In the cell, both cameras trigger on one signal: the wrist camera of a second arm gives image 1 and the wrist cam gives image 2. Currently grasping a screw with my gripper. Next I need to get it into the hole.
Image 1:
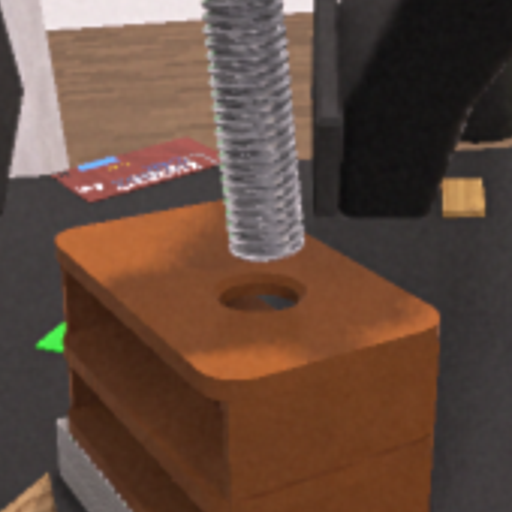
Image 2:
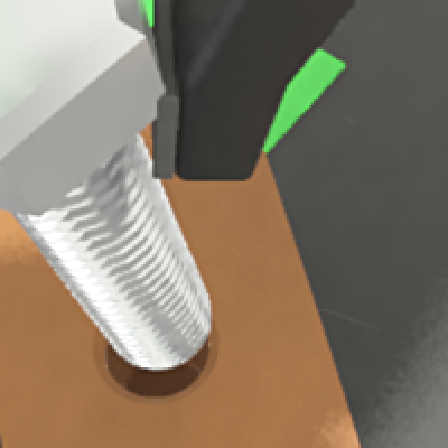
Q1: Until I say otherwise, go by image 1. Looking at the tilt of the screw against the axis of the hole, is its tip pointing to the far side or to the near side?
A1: Far side
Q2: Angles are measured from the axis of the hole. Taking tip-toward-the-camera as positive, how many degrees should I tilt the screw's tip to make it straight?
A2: 6 degrees
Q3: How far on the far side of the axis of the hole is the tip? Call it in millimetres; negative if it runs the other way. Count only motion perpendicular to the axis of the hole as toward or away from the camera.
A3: 0.3
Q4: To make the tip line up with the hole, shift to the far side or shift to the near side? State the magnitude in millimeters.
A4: Near side, 0.3 mm
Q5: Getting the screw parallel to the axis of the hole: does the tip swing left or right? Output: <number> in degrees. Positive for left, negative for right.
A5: 5
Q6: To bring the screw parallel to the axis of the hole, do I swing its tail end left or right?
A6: Right
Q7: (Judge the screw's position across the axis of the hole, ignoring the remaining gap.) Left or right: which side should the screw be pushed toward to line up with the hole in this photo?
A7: left
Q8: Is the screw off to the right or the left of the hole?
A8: It's off to the right.
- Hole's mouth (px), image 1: (259, 291)
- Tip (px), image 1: (267, 245)
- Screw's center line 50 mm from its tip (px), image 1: (247, 59)
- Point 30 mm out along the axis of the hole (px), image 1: (259, 182)
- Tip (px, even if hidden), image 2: (160, 320)
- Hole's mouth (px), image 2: (155, 344)
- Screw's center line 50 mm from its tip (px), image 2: (93, 204)
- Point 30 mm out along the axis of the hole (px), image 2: (142, 279)
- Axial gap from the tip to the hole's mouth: 12.9 mm
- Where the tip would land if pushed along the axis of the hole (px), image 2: (165, 345)
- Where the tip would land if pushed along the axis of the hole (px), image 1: (266, 291)
